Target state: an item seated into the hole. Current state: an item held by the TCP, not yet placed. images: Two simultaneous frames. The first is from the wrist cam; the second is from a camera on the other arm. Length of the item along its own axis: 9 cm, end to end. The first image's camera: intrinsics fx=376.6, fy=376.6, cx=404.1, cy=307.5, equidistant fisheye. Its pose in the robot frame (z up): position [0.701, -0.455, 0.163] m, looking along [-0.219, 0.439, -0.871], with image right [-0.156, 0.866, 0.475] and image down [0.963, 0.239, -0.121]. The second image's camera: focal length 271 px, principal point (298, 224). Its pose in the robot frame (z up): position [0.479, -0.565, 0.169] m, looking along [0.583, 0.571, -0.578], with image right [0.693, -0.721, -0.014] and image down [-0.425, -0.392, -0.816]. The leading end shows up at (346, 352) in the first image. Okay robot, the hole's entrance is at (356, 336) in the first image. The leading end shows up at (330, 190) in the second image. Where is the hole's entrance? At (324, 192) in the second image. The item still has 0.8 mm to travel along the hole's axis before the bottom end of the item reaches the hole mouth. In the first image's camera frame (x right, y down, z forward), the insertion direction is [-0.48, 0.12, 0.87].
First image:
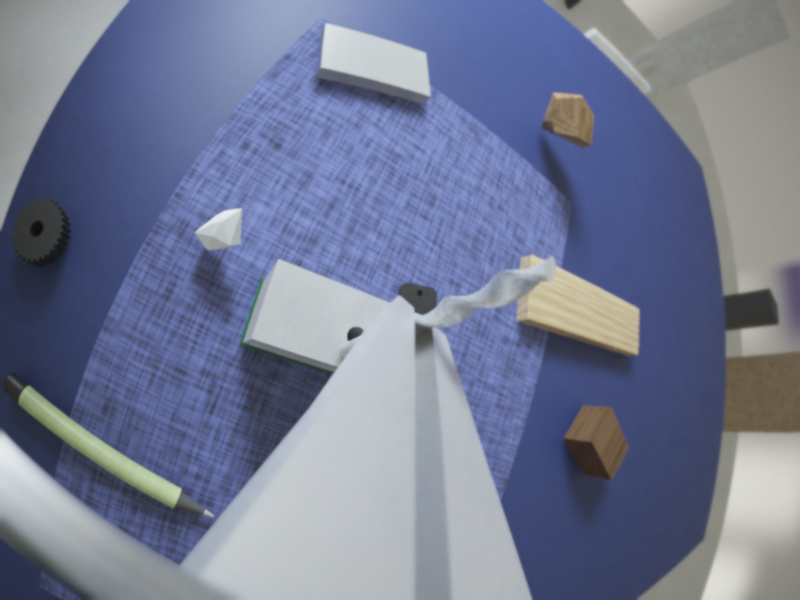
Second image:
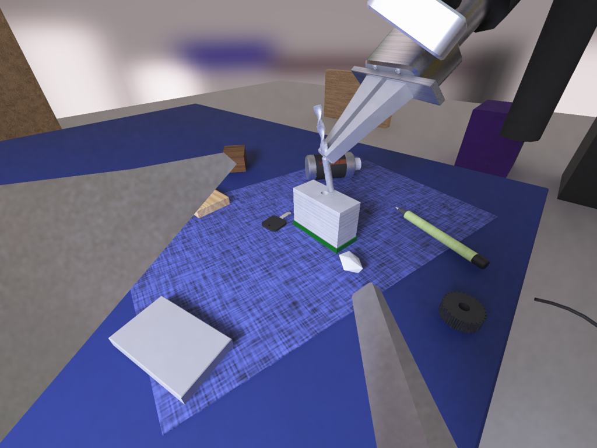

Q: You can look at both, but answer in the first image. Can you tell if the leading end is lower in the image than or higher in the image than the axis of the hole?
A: lower
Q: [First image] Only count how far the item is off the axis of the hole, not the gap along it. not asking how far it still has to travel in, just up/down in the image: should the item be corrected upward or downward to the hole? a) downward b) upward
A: b
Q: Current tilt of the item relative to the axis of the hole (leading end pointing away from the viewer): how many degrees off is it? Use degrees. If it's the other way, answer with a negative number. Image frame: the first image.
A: -8
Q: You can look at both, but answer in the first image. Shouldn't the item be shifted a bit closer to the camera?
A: No
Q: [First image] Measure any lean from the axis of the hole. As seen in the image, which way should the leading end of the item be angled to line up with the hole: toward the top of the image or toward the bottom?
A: top
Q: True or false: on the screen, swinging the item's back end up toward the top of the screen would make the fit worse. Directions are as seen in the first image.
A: True
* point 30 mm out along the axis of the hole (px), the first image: (390, 331)
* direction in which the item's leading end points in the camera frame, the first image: [-0.57, 0.28, 0.77]
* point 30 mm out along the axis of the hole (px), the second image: (325, 166)
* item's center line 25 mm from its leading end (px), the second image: (327, 170)
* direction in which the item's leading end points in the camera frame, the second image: [0.21, 0.75, 0.62]
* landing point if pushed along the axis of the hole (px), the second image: (330, 191)
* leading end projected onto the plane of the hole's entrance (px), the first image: (346, 353)
